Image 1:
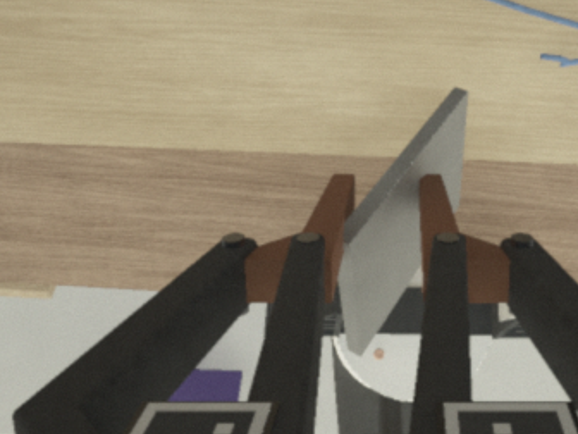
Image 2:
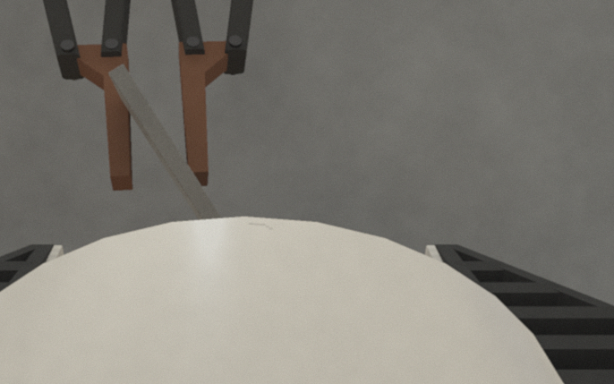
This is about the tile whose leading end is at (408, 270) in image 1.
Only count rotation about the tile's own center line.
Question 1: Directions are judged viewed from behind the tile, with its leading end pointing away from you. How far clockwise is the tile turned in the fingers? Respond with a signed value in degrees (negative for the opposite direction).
29
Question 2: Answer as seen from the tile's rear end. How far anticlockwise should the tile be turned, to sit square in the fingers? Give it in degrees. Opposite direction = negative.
29
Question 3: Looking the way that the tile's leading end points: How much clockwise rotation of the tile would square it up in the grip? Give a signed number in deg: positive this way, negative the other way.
-29
